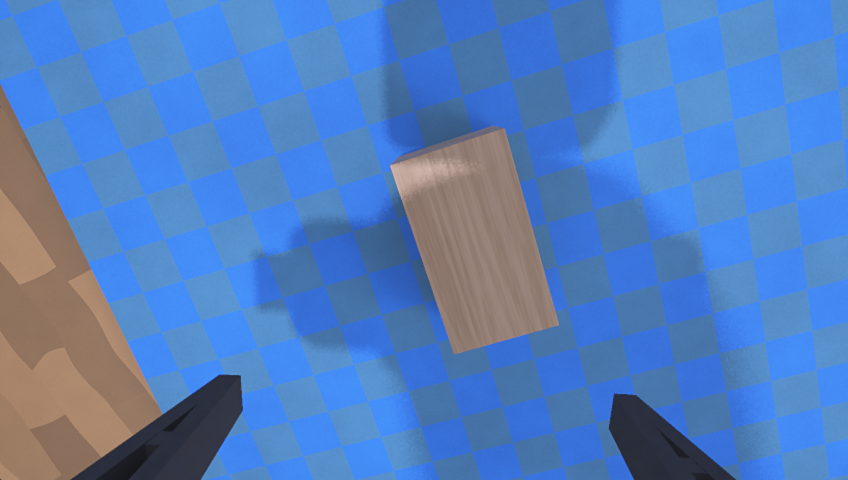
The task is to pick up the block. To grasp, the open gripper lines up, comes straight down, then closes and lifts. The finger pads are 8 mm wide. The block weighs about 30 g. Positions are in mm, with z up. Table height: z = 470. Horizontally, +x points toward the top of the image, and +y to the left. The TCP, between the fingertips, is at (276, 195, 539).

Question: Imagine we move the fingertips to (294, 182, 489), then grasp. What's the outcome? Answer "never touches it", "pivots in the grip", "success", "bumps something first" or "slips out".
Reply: success

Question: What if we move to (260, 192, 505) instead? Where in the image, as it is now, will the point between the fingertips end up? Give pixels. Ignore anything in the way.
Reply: (440, 382)

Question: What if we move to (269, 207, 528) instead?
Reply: (374, 402)

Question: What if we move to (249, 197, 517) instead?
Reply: (420, 443)

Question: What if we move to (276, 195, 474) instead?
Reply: (430, 289)

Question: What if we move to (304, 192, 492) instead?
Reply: (441, 219)

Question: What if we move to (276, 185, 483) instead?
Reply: (461, 301)
